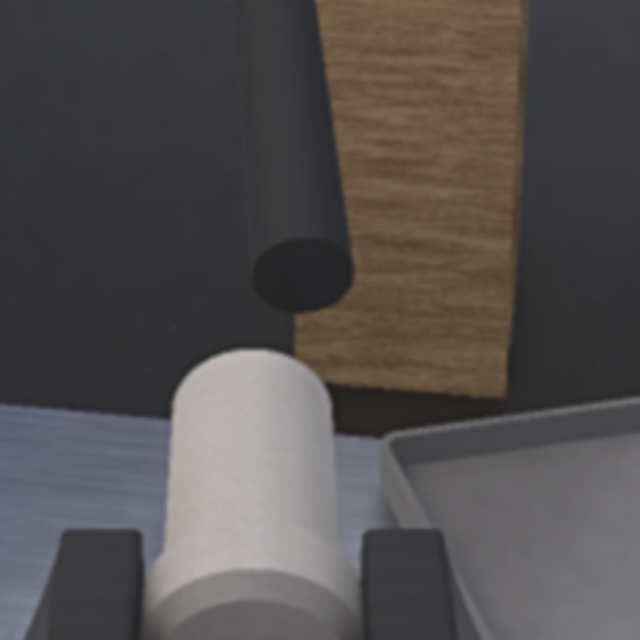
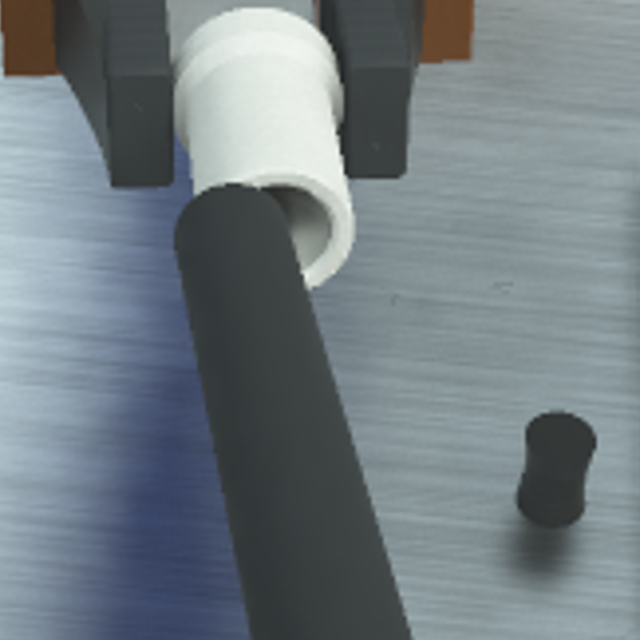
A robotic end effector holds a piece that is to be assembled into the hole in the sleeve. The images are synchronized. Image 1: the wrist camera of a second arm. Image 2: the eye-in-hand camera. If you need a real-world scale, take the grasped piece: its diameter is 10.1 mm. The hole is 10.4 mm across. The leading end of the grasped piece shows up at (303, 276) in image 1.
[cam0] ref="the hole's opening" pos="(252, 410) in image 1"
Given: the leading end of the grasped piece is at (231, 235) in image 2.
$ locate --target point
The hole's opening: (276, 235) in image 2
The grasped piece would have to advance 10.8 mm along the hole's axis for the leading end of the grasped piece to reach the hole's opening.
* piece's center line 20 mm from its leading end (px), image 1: (289, 147)
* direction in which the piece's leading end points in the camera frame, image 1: [0.05, 0.58, -0.81]
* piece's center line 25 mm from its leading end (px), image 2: (267, 380)
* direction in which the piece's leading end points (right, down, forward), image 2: [-0.16, -0.38, 0.91]
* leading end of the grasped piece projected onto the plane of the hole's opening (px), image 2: (223, 169)
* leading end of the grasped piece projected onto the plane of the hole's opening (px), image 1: (306, 346)
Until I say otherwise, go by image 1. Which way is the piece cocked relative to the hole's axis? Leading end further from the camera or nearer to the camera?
further
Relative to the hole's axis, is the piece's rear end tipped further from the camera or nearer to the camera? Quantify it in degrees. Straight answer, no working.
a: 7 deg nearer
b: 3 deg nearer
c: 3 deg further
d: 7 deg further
a
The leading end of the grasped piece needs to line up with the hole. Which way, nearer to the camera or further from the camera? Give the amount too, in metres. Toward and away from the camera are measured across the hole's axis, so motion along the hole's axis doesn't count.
0.0073 m further
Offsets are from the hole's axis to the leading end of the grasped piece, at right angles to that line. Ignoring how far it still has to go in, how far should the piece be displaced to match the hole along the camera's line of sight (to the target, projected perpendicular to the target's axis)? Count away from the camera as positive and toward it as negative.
+7.3 mm
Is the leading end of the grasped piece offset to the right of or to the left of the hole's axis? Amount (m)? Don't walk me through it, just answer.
0.0051 m right
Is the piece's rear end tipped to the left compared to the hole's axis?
yes
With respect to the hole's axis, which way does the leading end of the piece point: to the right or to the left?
right
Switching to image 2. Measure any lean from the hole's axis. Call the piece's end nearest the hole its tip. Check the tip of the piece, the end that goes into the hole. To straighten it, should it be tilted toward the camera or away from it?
Toward the camera
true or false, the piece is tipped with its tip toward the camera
false
